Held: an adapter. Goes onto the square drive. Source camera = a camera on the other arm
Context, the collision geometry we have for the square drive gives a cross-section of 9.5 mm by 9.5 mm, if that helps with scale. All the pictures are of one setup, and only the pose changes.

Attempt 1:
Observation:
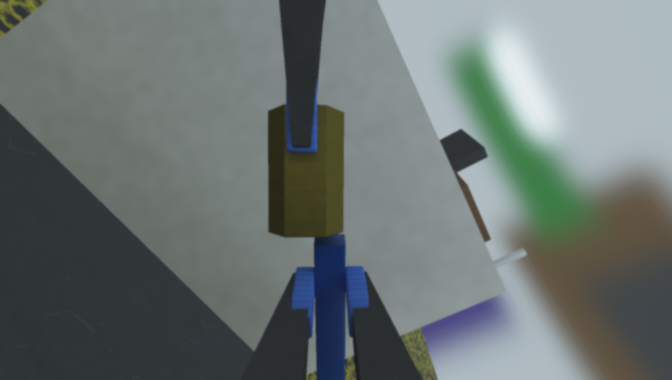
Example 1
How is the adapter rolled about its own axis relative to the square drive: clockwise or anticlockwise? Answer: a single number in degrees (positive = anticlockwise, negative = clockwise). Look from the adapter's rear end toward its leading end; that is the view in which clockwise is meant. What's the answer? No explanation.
3
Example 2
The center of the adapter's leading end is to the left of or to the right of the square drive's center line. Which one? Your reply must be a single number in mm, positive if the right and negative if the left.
-7.2
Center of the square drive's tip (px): (329, 239)
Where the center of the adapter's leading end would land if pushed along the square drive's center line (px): (306, 239)

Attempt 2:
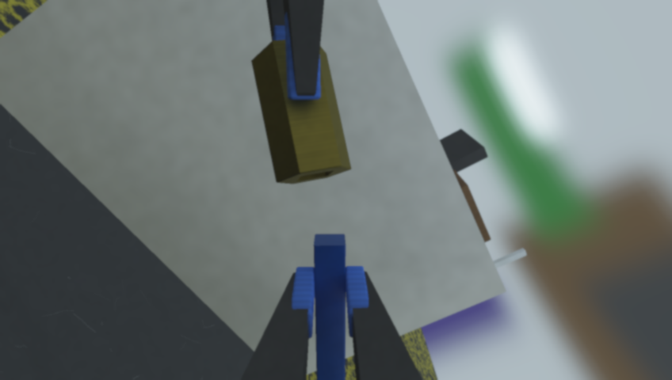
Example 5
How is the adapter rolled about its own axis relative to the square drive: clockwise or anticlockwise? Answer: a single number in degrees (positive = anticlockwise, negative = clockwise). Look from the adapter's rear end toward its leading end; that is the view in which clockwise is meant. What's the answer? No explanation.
15
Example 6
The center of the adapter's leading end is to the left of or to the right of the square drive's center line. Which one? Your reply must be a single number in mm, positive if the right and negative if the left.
-4.1
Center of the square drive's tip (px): (329, 239)
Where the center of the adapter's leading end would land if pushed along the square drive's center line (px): (316, 239)

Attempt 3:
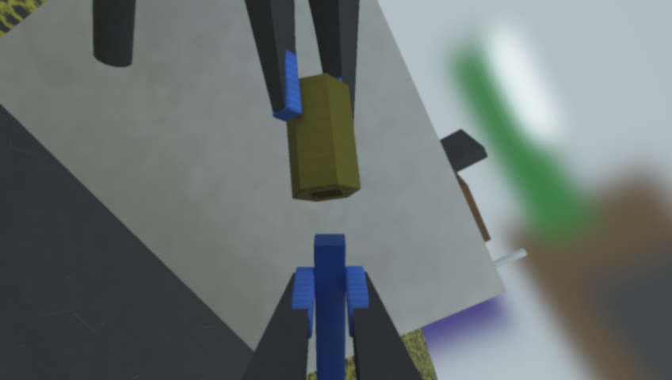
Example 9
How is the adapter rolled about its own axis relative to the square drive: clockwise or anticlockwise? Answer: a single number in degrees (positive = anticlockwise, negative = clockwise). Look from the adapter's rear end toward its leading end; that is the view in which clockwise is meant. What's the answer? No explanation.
-9
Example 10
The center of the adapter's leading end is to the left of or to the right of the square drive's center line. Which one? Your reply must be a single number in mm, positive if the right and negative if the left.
-1.0
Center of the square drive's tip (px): (329, 239)
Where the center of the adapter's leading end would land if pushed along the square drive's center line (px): (326, 229)

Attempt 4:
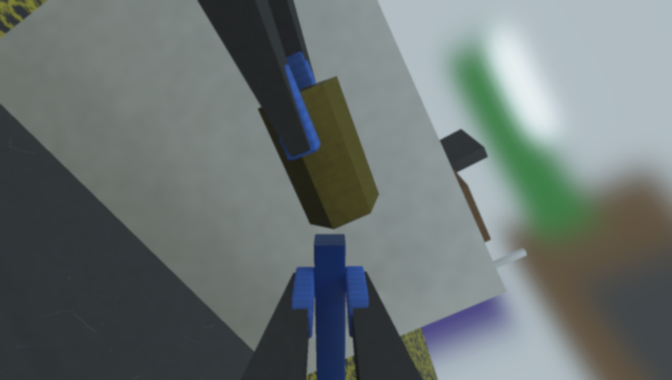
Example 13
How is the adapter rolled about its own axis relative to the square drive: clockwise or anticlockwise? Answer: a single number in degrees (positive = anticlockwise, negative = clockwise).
9
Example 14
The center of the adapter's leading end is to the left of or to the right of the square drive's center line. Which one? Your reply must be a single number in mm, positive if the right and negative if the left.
4.7
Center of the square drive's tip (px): (329, 239)
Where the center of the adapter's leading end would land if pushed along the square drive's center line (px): (345, 238)

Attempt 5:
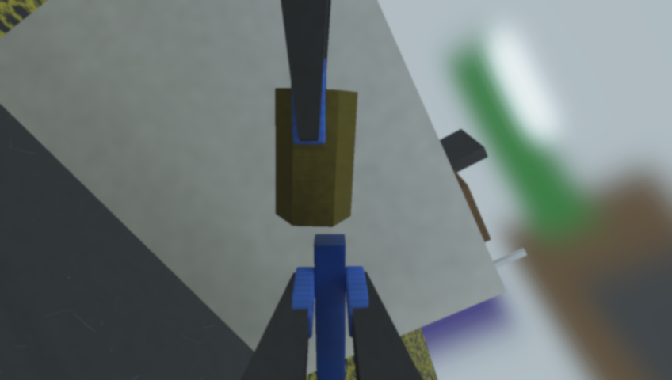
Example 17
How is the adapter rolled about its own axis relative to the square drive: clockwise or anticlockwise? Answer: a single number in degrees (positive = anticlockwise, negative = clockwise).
2
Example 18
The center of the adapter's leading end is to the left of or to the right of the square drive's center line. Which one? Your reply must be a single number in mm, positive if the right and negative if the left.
-4.9
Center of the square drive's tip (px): (329, 239)
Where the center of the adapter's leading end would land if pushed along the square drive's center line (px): (313, 238)
